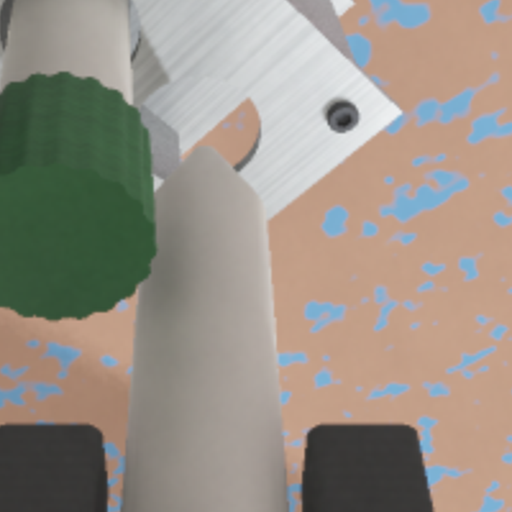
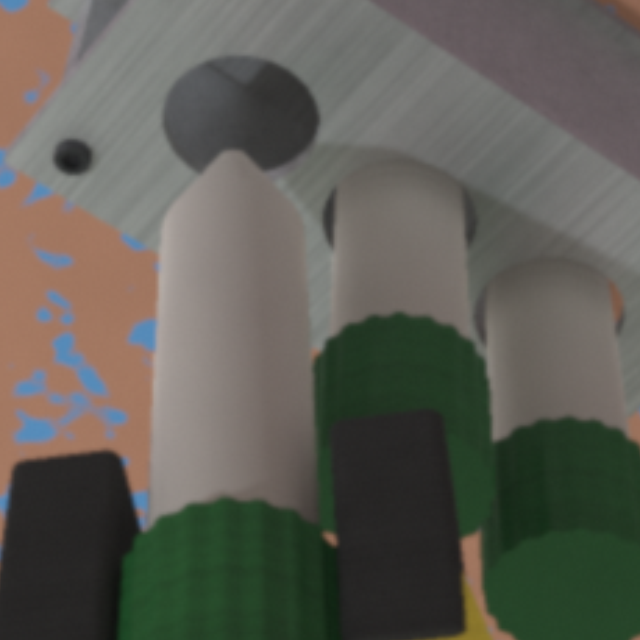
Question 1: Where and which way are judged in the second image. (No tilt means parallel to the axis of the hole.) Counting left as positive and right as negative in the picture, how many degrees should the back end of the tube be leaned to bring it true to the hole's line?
4°
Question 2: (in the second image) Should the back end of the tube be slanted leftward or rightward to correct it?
It should be slanted leftward.
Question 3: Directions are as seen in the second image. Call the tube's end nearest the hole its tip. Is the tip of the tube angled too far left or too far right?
Too far left
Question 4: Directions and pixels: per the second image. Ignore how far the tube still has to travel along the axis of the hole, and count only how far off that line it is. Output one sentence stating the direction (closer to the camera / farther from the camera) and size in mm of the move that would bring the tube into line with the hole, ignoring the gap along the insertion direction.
Move it 0.9 mm closer to the camera.
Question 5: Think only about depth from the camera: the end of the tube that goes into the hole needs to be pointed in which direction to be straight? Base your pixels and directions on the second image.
Toward the camera
